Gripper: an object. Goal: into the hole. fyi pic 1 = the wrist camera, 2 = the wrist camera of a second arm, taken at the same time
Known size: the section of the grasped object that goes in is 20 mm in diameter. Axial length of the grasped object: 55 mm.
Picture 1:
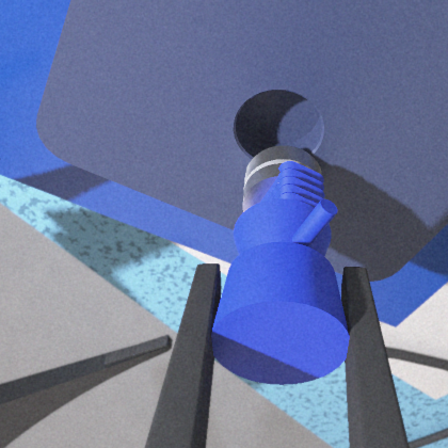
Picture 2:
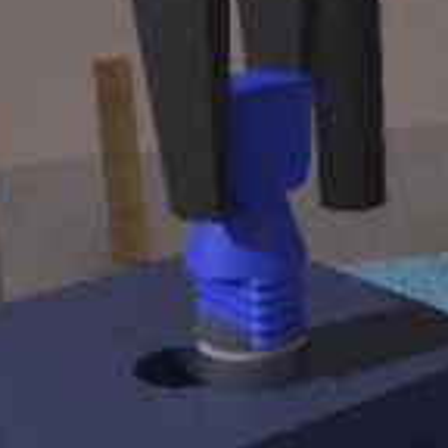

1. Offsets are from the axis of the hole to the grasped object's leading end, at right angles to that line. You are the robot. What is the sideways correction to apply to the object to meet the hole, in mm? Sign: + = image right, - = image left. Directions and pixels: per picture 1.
-1.6 mm

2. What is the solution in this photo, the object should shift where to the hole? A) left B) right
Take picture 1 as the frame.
A

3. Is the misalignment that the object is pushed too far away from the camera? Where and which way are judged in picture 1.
Yes

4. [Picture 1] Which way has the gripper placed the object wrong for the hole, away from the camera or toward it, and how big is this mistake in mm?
Away from the camera, 13.6 mm.
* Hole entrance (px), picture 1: (278, 130)
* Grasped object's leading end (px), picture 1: (283, 175)
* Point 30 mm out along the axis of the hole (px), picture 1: (275, 212)
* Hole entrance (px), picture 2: (188, 363)
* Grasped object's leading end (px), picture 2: (254, 369)
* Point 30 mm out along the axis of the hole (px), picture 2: (175, 216)
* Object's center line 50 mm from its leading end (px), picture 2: (236, 110)
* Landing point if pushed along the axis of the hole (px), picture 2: (254, 370)
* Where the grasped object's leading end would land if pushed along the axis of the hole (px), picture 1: (283, 175)

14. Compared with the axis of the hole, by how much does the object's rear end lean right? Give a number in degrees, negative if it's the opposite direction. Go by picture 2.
0
